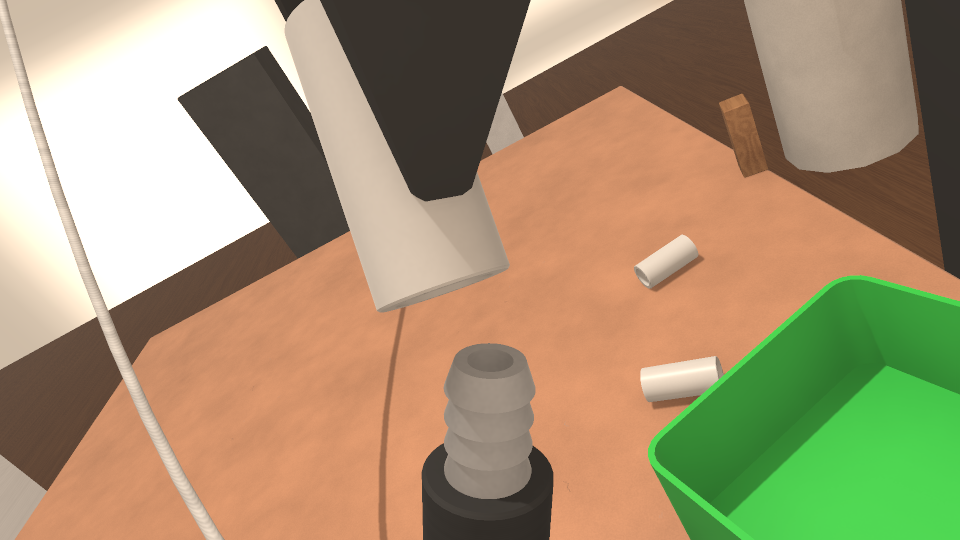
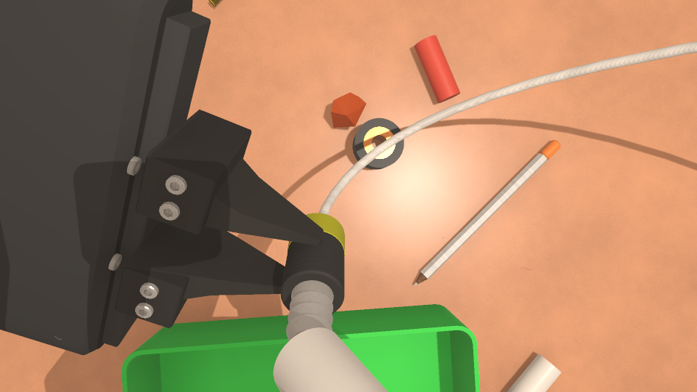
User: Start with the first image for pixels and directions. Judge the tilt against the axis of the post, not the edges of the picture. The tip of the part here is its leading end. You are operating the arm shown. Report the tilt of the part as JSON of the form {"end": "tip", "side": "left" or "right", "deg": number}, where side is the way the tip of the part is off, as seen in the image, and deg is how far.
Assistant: {"end": "tip", "side": "right", "deg": 19.6}
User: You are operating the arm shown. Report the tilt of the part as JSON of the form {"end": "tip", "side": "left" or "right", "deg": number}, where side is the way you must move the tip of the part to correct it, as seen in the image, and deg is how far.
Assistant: {"end": "tip", "side": "left", "deg": 19.6}
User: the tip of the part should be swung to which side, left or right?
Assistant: left
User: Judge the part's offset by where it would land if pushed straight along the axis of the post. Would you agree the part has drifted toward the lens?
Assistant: Yes
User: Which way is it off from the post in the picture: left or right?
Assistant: Left
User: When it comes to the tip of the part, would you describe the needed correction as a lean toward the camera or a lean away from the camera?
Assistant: Away
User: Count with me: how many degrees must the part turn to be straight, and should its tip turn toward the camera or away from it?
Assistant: 25.0 degrees, away from the camera.
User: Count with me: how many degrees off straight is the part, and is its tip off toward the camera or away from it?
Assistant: 25.0 degrees, toward the camera.
